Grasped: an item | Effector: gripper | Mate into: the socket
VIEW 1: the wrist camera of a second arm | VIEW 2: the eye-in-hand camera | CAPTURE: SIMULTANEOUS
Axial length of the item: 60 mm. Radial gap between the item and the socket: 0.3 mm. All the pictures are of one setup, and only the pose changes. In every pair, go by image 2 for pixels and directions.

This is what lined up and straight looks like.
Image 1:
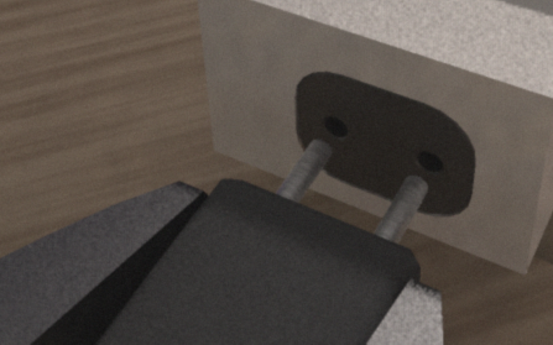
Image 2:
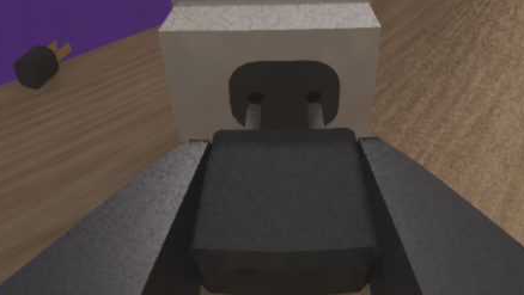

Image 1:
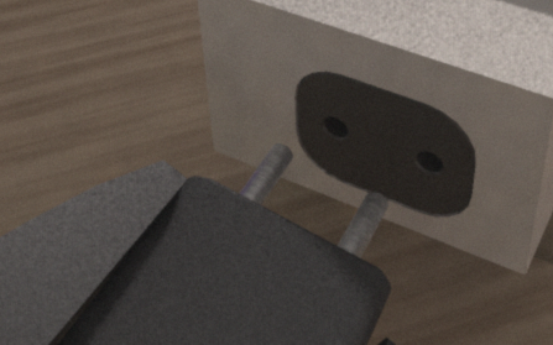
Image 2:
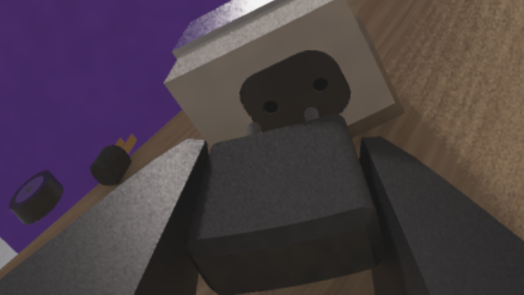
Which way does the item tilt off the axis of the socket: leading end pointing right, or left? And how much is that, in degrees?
Left, 1°
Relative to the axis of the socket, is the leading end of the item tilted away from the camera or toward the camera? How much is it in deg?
Away, 6°
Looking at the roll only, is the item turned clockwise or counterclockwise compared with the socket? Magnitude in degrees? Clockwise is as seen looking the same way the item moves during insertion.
Clockwise, 12°
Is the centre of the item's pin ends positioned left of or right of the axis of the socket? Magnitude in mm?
Left, 4.6 mm
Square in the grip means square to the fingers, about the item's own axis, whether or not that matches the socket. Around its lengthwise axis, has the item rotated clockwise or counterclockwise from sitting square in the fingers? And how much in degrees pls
Counterclockwise, 15°
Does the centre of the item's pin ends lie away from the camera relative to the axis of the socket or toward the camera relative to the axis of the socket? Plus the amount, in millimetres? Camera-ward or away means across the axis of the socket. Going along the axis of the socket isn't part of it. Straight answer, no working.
Away, 2.1 mm
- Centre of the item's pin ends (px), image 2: (282, 120)
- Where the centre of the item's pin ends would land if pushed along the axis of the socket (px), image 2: (282, 102)
